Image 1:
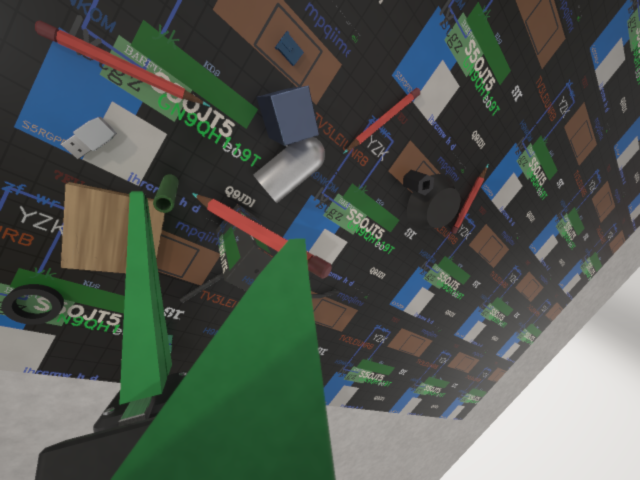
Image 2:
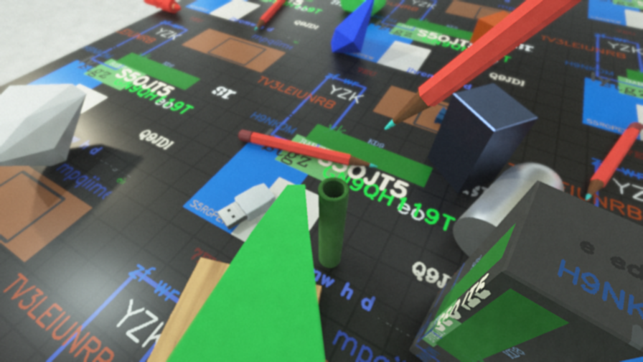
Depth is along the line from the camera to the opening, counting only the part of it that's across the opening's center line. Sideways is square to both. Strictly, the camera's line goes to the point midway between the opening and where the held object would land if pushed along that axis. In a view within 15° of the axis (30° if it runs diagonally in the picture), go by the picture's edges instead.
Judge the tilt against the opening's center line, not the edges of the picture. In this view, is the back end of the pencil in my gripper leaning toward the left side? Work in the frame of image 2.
No

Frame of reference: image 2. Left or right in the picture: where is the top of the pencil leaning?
Right

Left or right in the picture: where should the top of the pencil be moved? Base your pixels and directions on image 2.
Left

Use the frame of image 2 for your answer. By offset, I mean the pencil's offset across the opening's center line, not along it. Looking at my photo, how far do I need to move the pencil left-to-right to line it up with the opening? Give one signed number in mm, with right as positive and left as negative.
-16 mm

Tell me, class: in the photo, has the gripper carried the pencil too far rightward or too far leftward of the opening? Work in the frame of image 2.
It has carried it too far rightward.

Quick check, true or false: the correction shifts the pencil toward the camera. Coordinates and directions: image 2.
True
